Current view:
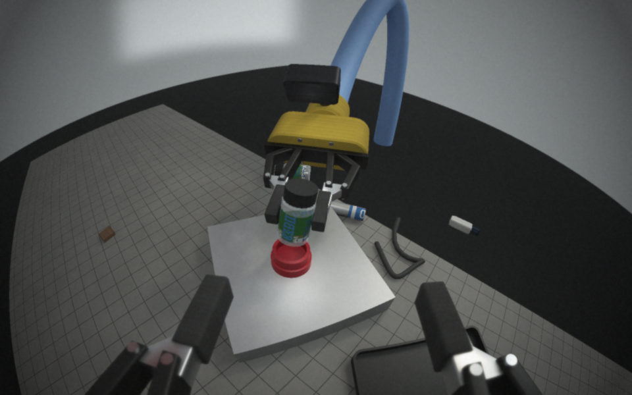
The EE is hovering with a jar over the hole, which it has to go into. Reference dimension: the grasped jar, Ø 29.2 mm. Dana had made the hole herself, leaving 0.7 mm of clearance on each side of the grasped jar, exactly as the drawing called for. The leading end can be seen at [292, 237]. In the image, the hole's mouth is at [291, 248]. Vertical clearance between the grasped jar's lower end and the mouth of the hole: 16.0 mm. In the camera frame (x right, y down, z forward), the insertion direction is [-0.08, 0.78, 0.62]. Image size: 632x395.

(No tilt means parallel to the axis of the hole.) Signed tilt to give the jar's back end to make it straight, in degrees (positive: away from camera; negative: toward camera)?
-5°
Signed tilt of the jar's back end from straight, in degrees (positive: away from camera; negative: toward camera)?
+5°
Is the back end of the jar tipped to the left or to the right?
right
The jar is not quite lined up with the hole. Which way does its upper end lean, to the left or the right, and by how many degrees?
To the right, 7°
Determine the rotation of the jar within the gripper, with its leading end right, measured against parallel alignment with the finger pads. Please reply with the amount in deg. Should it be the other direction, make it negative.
-8
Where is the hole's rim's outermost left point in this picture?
[275, 248]
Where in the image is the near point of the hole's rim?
[291, 261]
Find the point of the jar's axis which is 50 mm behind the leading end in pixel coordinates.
[300, 192]
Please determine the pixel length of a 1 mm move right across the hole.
1.0
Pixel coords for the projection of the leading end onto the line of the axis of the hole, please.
[291, 237]
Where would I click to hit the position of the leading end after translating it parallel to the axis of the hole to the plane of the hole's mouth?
[292, 248]
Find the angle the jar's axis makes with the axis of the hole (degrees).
8 deg
